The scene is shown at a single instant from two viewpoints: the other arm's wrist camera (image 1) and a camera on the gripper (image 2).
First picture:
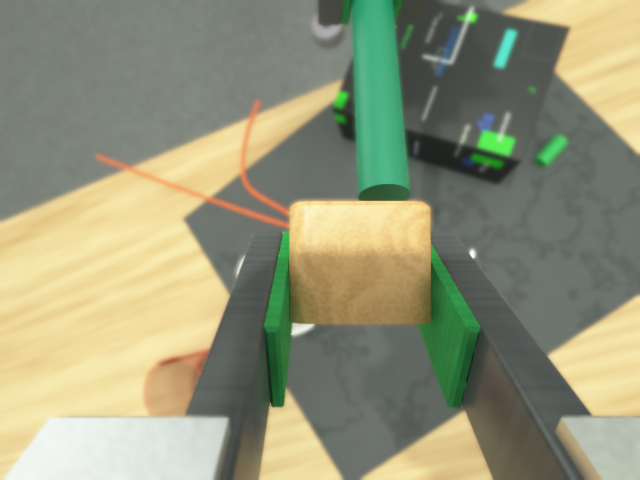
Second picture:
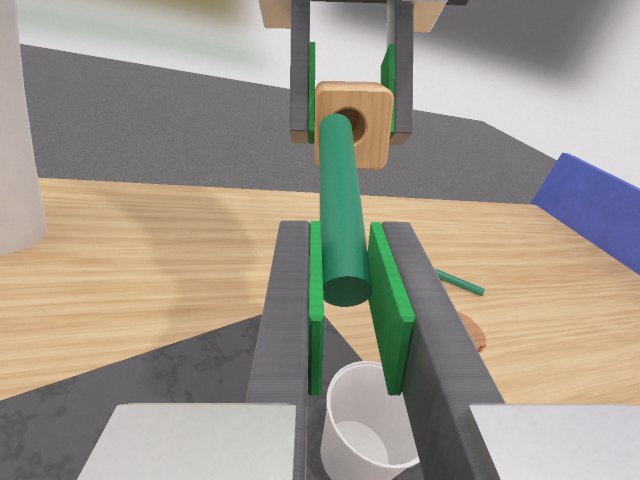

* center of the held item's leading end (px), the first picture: [383, 196]
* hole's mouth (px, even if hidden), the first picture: [363, 209]
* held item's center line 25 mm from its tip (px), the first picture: [377, 94]
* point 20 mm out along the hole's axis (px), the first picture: [363, 109]
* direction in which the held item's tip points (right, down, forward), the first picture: [0.00, 0.94, -0.34]
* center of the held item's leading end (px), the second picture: [335, 128]
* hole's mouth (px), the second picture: [347, 127]
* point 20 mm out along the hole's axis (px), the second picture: [353, 143]
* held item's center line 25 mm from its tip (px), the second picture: [338, 177]
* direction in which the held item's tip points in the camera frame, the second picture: [0.00, -0.72, 0.69]
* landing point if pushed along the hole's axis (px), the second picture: [334, 127]
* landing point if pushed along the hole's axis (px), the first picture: [384, 209]
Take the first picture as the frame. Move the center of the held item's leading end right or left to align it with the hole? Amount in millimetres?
3.9 mm left
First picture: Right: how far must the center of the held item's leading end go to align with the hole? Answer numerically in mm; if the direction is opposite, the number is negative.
-3.9
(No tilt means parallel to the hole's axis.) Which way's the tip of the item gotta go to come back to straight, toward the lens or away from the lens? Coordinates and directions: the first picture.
Away
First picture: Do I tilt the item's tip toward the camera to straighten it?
No.
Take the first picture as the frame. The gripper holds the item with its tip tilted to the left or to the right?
The tip is tilted to the right.
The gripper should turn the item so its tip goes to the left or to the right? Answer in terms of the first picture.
So the tip goes to the left.
